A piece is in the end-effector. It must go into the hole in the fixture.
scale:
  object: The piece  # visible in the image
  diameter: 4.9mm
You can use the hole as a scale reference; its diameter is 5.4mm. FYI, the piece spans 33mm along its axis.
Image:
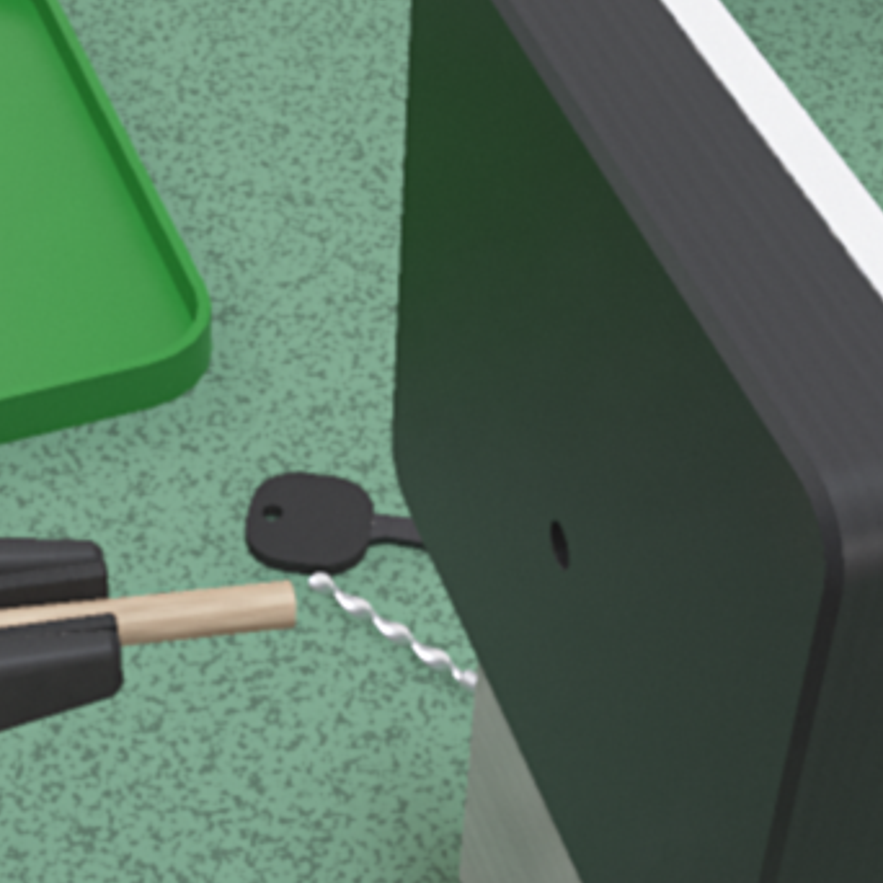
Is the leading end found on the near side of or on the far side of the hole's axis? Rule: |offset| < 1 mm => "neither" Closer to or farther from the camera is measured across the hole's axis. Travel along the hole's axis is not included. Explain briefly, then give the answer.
Leading end at (290,604), hole at (559,544)
Gap along the axis ≈ 30.6 mm
Pushed straight in, it lands at (566,544)
Its miss has a component of 7.4 px to the near side
Scale that way ≈ 2.87 px/mm
Offset = 7.4 / 2.87 = 2.6 mm
So: near side
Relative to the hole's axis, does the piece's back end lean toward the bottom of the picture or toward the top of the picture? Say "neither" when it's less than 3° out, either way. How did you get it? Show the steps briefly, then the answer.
Leading end at (290,604)
10 mm back along its center line: (195,614)
If it were straight, that would be at (197,625)
The difference has a component of 10.6 px toward the top of the picture
At about 9.8 px/mm, that's 10.6 / 9.8 = 1.1 mm
Its back end leans asin(1.1 / 10) = 6° that way, so its leading end points toward the bottom of the picture
So: up
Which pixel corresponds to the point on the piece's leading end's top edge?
(288,581)
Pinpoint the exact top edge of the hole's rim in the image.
(553,520)
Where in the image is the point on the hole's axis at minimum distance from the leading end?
(285,604)
